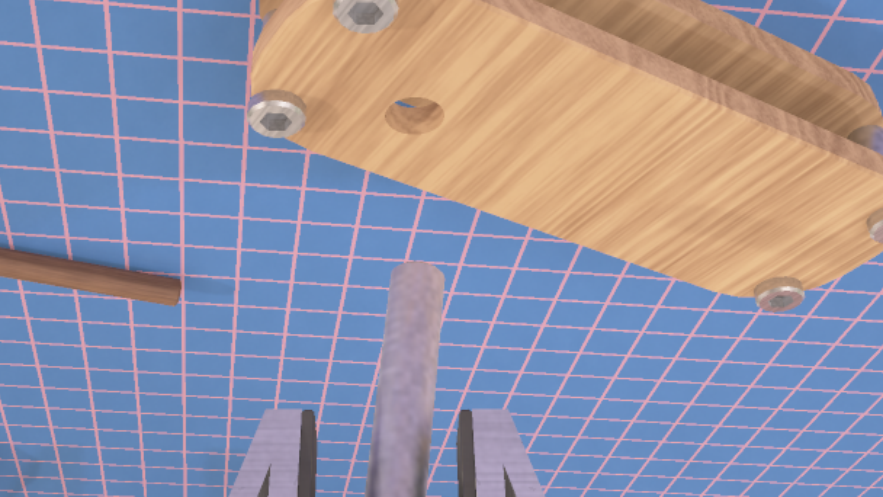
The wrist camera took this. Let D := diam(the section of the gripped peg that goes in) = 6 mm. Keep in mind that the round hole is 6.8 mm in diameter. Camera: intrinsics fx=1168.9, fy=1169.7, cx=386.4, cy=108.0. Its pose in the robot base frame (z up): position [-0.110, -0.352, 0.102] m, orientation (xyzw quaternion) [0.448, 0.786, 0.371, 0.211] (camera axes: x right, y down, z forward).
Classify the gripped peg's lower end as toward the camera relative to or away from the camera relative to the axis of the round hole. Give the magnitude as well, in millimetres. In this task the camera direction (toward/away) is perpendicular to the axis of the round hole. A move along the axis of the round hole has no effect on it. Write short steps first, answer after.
Tip at [418, 273], round hole at [414, 116]
Gap along the axis ≈ 16.2 mm
Pushed straight in, it lands at [415, 156]
Its miss has a component of 40.3 px away from the camera
Scale that way ≈ 5.29 px/mm
Offset = 40.3 / 5.29 = 7.6 mm
Answer: Away, 7.6 mm
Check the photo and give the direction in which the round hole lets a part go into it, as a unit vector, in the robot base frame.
[0.00, 0.00, -1.00]
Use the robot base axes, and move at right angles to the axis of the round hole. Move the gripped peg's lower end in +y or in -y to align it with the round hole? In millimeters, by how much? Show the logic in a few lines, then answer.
Move right ≈ 0.0 mm, along [-0.54, 0.84, 0.00]
Move away from the camera ≈ -7.6 mm, along [0.84, 0.54, 0.00]
y: 0.0 × 0.84 + -7.6 × 0.54 = -4.1 mm
Answer: -y, 4.1 mm
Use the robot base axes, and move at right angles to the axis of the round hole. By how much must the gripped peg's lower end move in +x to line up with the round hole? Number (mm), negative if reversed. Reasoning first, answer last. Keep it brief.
Move right ≈ 0.0 mm, along [-0.54, 0.84, 0.00]
Move away from the camera ≈ -7.6 mm, along [0.84, 0.54, 0.00]
x: 0.0 × -0.54 + -7.6 × 0.84 = -6.4 mm
Answer: -6.4
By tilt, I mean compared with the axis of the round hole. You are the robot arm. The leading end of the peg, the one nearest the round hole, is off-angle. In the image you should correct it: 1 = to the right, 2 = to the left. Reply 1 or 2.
2
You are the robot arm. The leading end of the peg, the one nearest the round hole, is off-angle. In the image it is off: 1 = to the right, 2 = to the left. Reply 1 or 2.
1
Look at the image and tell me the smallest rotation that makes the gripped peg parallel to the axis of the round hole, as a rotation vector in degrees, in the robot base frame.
[-5, -3, 0]
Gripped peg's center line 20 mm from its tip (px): [400, 446]
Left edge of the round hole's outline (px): [385, 116]
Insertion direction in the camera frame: [0.00, -0.77, 0.64]
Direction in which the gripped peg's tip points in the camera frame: [0.10, -0.77, 0.63]
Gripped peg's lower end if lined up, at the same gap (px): [417, 235]
